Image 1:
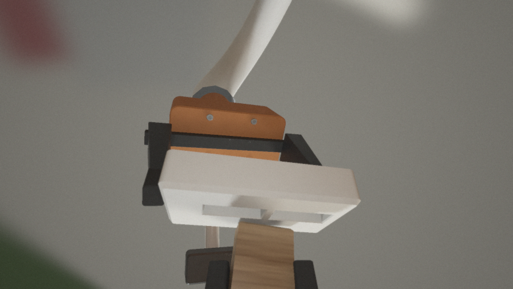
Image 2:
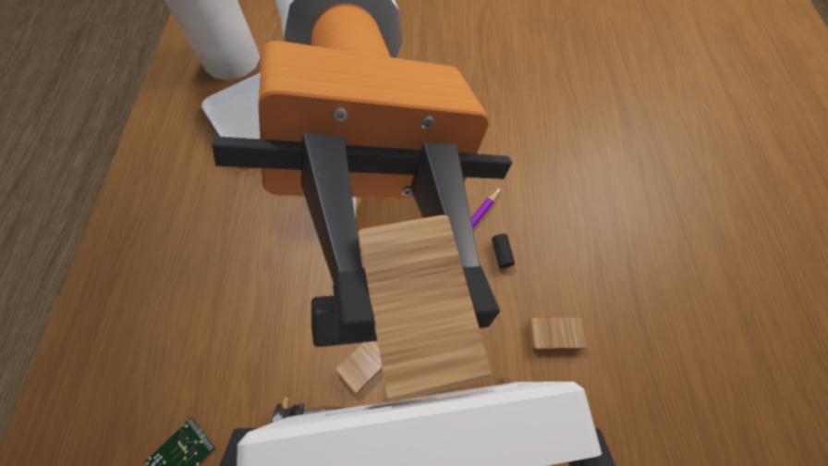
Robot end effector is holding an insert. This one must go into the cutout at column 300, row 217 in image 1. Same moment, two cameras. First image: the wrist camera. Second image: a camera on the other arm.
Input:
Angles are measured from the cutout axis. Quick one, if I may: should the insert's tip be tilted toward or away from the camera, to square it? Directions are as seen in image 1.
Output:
Toward
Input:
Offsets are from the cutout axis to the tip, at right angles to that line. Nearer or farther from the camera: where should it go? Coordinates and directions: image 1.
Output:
nearer
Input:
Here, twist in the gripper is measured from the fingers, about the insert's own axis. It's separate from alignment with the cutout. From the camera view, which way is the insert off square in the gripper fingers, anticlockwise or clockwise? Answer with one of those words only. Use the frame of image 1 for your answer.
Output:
clockwise
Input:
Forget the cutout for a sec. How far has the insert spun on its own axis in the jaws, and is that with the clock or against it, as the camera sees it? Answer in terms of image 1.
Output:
13 degrees with the clock
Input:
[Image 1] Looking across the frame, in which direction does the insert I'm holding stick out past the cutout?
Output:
To the left.
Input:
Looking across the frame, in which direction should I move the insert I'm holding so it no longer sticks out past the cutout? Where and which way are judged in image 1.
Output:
To the right.
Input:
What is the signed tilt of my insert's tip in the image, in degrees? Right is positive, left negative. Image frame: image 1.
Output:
4°
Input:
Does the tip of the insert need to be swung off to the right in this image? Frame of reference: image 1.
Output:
No.
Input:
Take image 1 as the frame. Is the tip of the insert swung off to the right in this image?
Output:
Yes.
